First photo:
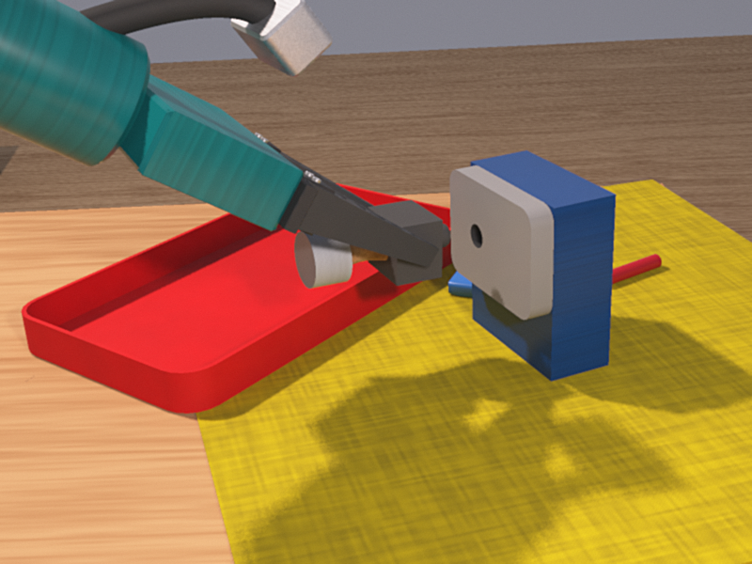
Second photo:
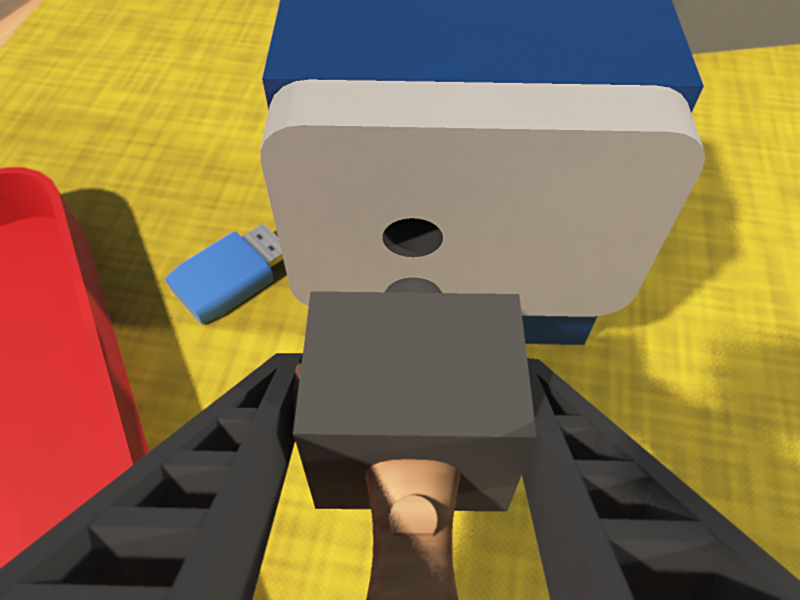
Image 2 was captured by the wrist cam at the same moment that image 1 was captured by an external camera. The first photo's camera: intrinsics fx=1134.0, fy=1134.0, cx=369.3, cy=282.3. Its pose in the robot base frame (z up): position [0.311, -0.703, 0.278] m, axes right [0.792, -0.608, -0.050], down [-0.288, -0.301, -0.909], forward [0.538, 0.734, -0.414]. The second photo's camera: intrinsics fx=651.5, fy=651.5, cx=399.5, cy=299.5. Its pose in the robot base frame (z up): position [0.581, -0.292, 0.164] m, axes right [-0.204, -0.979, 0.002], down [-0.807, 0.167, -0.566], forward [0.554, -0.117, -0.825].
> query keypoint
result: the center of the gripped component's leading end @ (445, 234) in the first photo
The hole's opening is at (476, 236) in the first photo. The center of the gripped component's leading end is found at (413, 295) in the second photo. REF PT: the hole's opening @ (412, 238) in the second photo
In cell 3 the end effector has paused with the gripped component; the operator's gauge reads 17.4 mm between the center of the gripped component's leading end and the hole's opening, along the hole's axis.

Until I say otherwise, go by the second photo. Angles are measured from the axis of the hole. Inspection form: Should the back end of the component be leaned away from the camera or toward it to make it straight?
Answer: The back end should be leaned 2.4° away from the camera.

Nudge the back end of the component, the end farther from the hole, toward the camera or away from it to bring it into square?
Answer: Away from it

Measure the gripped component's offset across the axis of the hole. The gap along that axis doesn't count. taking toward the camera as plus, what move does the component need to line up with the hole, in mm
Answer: -4.7 mm
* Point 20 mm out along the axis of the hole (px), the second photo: (411, 320)
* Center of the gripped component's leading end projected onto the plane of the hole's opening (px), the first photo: (476, 227)

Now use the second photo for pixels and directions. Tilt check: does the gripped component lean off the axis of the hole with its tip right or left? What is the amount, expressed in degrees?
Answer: 0.6 degrees left
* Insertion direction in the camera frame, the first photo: [0.91, -0.21, 0.36]
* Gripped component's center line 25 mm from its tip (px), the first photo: (400, 242)
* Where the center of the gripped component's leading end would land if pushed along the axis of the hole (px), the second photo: (414, 223)
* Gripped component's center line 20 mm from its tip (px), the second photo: (412, 391)
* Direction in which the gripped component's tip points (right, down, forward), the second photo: [0.01, -0.80, 0.60]
